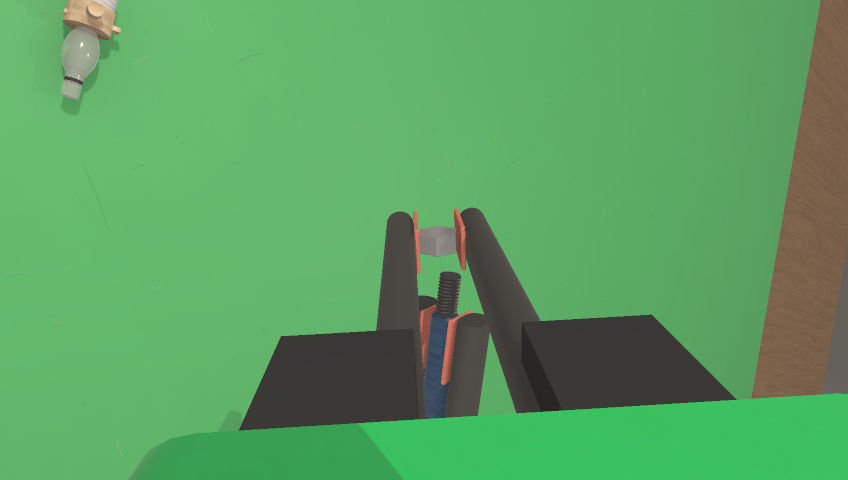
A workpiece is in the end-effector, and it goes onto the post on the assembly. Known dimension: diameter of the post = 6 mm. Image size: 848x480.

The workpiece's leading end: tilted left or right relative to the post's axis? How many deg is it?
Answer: 8° right
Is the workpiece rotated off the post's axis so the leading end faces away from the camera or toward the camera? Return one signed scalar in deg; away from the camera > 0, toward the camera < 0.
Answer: 4
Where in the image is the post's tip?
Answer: (450, 274)
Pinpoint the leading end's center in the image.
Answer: (438, 250)
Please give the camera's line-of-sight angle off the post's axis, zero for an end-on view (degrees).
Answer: 72
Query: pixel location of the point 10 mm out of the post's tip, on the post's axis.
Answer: (455, 238)
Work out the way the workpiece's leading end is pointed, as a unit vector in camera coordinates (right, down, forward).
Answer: [0.05, 0.95, 0.30]
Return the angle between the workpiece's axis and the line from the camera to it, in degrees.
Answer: 71
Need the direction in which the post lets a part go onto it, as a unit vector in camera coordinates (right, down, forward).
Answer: [-0.10, 0.96, 0.25]
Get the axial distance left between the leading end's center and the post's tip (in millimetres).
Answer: 6.3
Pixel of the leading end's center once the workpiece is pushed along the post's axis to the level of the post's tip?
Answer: (435, 272)
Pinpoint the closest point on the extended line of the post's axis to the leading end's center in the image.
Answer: (453, 252)
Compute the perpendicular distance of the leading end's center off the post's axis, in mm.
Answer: 4.1
